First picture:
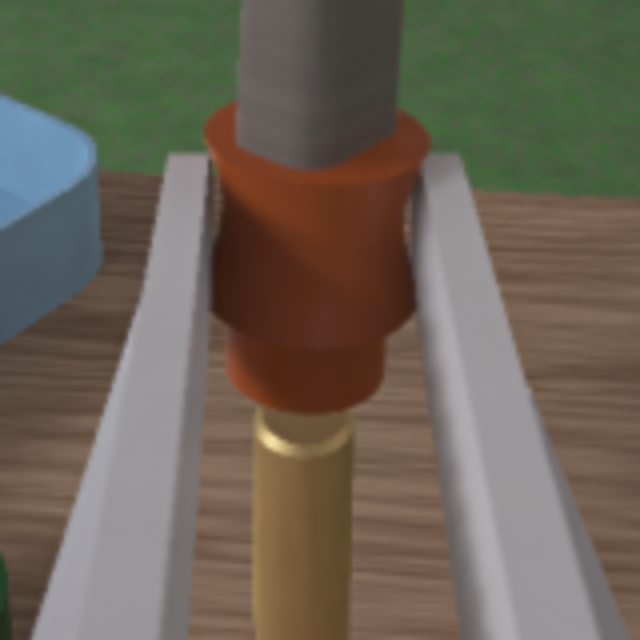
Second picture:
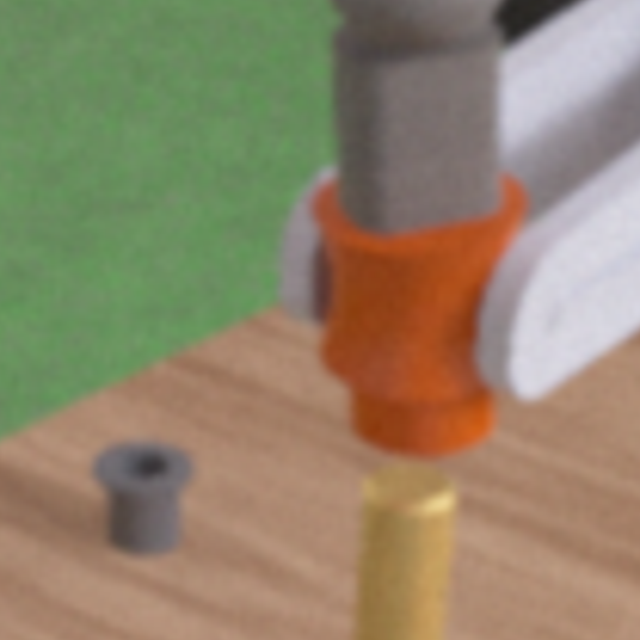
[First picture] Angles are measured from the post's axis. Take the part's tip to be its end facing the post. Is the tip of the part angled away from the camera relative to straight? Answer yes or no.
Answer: no
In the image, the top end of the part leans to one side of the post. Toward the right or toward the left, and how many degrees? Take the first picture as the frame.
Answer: Toward the right, 2°
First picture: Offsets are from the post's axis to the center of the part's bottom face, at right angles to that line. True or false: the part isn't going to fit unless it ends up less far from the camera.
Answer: False
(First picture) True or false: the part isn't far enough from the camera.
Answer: True
